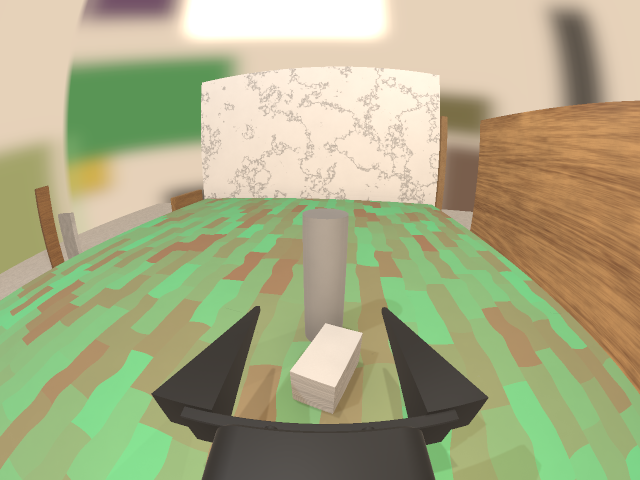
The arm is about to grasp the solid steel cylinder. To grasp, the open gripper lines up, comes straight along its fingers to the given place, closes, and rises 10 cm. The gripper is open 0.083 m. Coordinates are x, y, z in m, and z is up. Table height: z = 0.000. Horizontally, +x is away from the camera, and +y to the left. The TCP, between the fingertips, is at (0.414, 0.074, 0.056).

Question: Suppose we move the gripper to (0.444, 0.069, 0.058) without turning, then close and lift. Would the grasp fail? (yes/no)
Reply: yes

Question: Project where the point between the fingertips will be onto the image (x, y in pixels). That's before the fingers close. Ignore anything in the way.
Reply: (327, 284)

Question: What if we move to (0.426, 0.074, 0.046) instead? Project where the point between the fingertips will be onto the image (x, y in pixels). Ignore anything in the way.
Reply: (320, 311)

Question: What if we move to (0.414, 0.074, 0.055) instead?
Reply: (320, 311)

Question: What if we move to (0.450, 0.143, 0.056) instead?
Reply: (237, 281)

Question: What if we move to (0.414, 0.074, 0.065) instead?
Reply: (321, 298)

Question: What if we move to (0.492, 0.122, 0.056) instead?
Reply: (270, 261)

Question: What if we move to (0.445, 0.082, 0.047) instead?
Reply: (310, 296)

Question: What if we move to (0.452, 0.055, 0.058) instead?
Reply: (344, 281)

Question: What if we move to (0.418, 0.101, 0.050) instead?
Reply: (282, 313)
